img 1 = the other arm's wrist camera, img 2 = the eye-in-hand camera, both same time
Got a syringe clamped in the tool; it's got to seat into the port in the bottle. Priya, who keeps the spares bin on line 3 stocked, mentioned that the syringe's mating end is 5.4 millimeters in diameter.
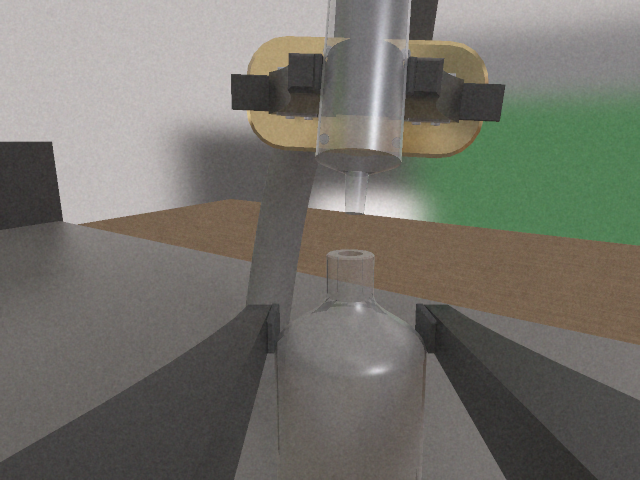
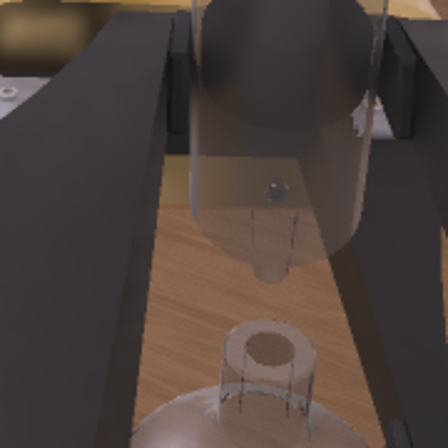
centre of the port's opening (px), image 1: (350, 253)
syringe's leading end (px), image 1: (354, 213)
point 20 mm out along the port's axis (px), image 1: (351, 168)
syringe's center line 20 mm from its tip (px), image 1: (360, 128)
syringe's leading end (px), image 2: (270, 268)
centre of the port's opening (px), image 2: (270, 348)
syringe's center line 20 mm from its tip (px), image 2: (278, 147)
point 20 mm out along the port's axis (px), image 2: (286, 204)
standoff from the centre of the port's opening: 0.010 m
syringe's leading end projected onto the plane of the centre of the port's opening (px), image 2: (262, 336)
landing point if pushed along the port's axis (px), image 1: (353, 255)
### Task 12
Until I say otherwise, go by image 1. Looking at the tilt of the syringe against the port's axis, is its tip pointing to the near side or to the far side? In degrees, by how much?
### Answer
15° to the near side
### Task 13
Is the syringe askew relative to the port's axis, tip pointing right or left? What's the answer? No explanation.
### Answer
left
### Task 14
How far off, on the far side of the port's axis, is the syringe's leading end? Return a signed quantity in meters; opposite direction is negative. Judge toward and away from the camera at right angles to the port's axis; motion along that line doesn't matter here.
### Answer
-0.002
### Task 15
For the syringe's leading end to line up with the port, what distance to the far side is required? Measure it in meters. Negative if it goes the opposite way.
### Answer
0.002
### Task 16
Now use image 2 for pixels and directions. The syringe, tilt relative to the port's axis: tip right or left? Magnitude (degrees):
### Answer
2° right
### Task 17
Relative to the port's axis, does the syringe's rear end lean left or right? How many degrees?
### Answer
2° left
